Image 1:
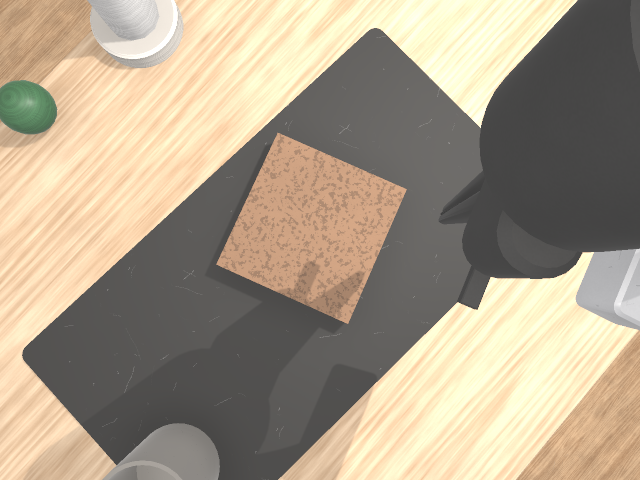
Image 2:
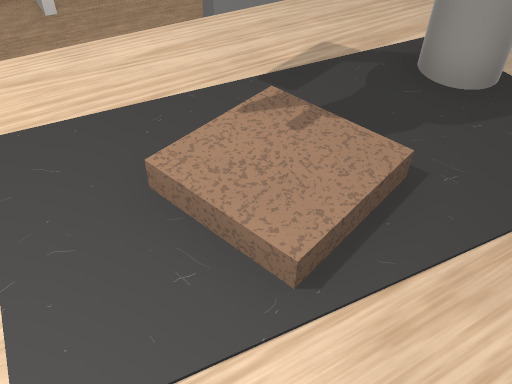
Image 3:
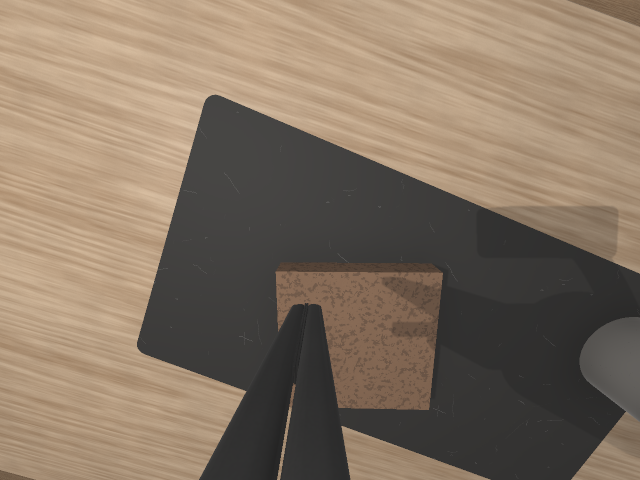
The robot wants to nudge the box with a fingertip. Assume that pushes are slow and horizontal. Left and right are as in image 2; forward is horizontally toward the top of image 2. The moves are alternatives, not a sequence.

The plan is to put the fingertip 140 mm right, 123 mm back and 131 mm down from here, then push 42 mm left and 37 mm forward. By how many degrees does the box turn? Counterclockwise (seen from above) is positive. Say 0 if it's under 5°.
-9

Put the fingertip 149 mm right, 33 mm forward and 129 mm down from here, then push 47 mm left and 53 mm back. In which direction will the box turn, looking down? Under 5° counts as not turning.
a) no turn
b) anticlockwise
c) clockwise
a

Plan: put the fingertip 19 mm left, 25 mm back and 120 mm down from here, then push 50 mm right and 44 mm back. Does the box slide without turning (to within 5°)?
No.

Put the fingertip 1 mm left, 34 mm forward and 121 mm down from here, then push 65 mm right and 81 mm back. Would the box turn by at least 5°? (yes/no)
yes

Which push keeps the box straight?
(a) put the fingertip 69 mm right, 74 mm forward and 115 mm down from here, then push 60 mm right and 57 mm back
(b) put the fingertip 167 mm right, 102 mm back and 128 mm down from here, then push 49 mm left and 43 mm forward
(b)

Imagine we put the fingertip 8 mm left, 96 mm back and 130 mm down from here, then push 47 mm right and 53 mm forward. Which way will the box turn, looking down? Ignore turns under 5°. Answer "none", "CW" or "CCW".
CW

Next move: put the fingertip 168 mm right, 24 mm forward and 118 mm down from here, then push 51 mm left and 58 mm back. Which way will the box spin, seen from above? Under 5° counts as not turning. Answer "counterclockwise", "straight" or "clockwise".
clockwise

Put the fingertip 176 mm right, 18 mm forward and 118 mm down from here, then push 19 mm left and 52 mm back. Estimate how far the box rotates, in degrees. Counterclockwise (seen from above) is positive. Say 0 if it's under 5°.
-17

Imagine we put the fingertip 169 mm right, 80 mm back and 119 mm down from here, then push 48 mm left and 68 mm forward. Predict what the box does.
It slides, and turns counterclockwise by about 25° (seen from above).

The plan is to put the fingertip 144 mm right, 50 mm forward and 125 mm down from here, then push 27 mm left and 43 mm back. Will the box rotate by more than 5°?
No

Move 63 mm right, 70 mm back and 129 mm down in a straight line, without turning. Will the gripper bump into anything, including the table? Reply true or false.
true

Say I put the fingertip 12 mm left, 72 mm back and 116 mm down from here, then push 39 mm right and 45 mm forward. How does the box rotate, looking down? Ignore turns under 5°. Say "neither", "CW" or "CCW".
CW

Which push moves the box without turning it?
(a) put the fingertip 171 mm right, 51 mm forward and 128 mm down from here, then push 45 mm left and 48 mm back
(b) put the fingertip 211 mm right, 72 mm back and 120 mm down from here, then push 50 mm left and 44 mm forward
(a)
